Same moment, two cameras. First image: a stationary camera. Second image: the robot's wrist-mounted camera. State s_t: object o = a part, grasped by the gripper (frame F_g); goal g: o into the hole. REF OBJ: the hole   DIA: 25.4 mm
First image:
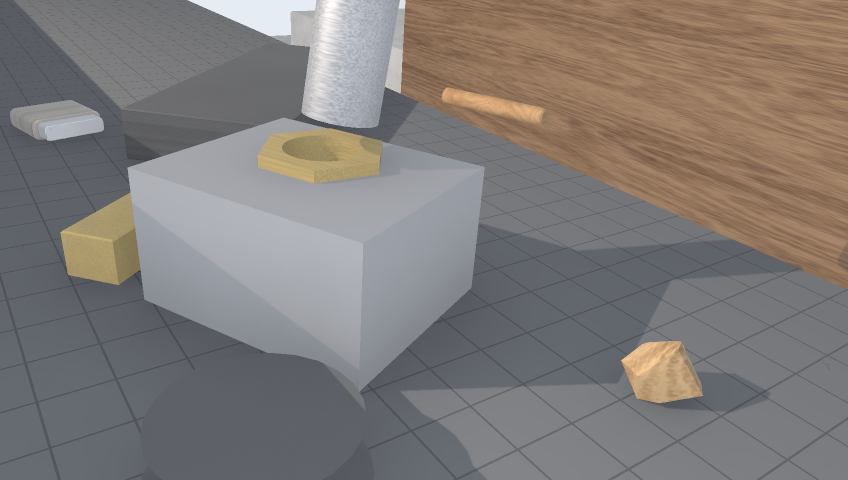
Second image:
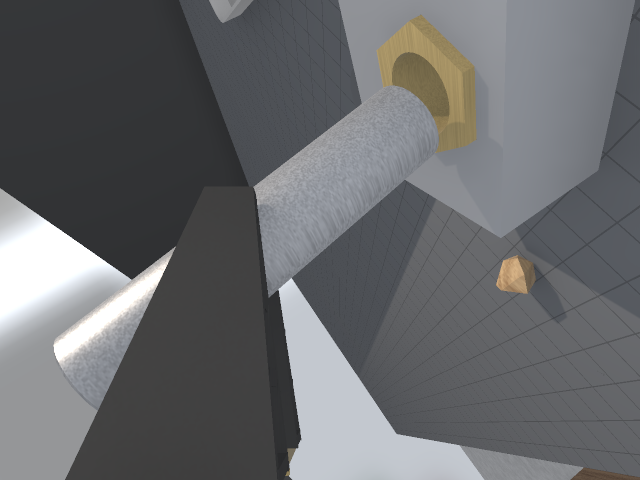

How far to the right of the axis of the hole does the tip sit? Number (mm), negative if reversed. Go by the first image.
+5.3
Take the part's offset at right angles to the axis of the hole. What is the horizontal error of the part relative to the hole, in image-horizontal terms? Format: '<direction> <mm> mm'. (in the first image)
right 5.3 mm
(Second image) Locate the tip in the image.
[405, 124]
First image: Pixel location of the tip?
[340, 117]
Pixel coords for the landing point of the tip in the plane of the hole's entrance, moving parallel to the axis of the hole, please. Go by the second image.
[430, 109]
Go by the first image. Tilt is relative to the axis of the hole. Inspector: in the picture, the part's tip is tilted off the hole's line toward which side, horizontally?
Left
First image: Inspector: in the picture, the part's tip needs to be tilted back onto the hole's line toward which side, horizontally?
Right
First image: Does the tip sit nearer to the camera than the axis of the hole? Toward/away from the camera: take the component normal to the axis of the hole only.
No
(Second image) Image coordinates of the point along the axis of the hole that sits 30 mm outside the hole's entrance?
[335, 143]
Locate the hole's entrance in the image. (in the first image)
[323, 147]
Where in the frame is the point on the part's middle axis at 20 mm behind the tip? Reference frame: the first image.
[350, 52]
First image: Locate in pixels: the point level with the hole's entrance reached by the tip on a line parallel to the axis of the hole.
[339, 146]
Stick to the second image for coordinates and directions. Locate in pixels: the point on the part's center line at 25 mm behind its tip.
[342, 175]
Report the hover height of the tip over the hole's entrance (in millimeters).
9.4
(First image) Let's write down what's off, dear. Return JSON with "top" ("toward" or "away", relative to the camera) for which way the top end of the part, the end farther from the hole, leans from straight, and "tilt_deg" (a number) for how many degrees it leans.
{"top": "away", "tilt_deg": 4}
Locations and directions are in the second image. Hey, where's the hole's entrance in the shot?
[418, 95]
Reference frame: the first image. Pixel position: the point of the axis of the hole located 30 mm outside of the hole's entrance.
[323, 50]
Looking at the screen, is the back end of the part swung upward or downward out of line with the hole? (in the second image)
downward
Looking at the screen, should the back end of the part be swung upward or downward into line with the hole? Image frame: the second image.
upward
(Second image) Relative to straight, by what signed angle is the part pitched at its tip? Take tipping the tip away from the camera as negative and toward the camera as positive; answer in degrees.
-5°
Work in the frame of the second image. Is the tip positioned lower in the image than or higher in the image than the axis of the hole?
Lower
